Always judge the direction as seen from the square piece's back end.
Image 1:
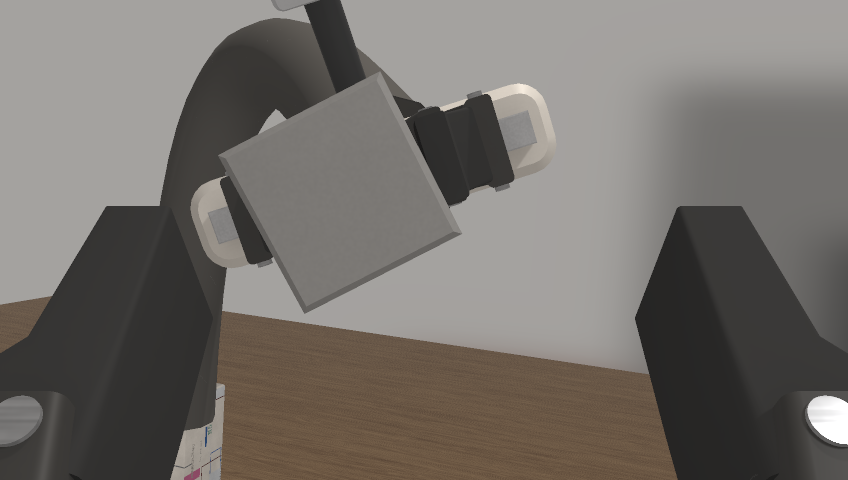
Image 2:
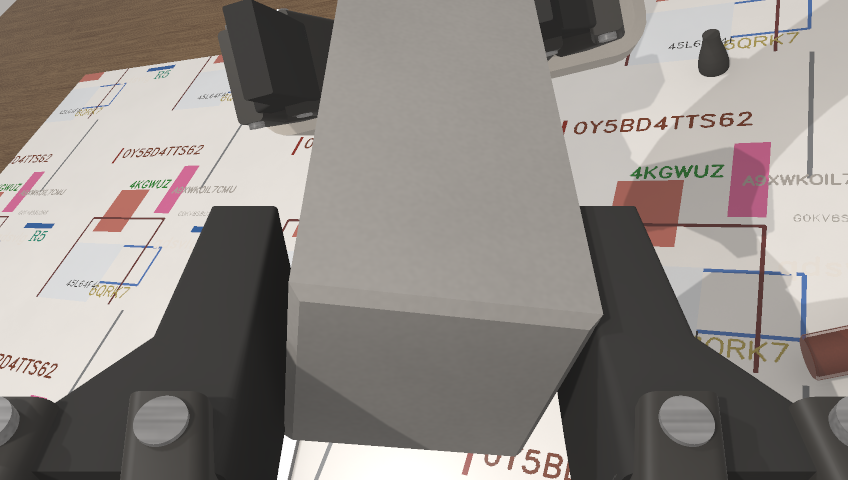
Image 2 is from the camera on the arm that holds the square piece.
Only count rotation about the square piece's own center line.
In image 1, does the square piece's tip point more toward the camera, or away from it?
toward
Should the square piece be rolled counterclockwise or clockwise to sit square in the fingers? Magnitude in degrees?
9 deg counterclockwise
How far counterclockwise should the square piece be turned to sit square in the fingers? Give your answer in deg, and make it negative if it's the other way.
9
